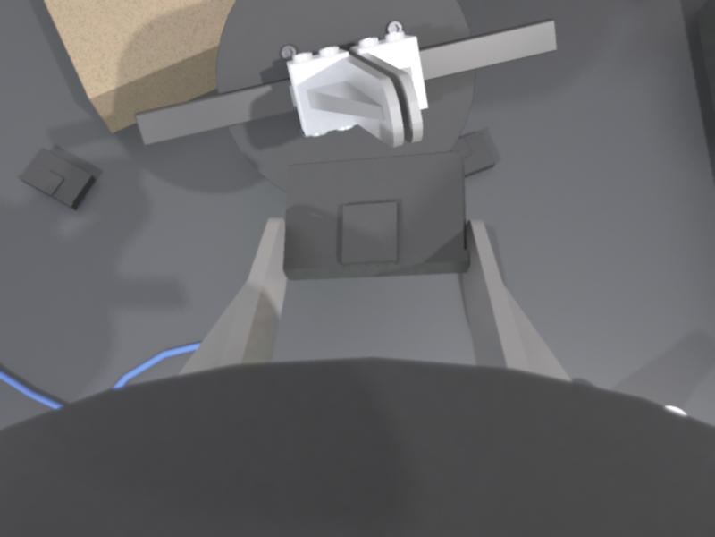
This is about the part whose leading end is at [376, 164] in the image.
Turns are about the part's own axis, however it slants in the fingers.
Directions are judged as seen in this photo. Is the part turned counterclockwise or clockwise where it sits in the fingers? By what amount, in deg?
12° counterclockwise
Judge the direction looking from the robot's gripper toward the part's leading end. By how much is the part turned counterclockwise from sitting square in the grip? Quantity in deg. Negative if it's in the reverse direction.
12
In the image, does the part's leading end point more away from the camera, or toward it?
Away
